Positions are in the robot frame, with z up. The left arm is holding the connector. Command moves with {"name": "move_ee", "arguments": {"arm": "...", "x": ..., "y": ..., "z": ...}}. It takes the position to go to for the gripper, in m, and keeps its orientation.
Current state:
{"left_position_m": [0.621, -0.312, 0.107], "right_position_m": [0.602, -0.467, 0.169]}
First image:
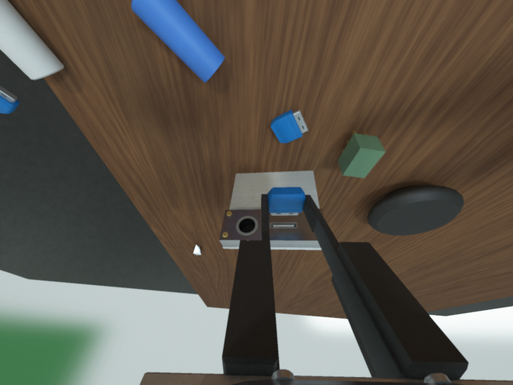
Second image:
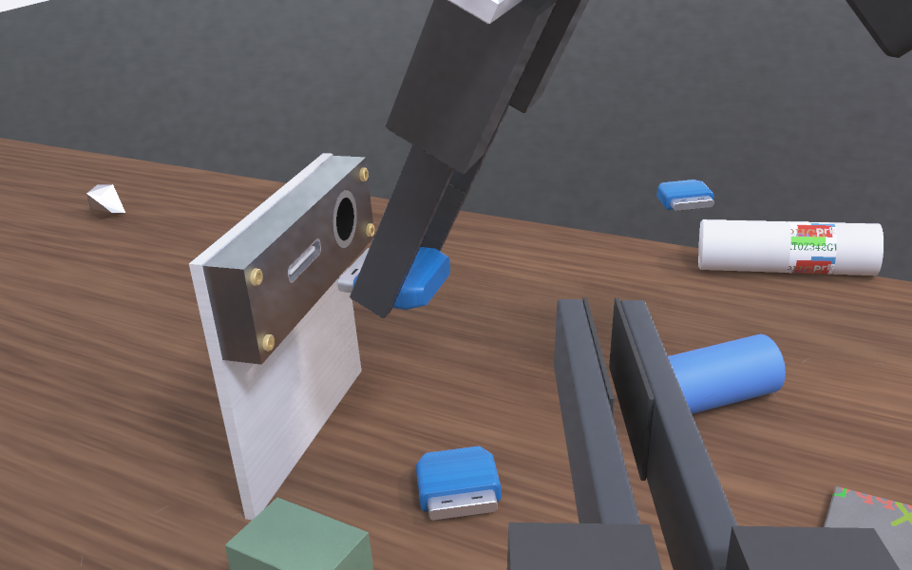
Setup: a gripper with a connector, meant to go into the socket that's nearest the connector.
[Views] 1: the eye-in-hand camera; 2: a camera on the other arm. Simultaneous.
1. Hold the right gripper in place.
{"name": "move_ee", "arguments": {"arm": "right", "x": 0.602, "y": -0.467, "z": 0.169}}
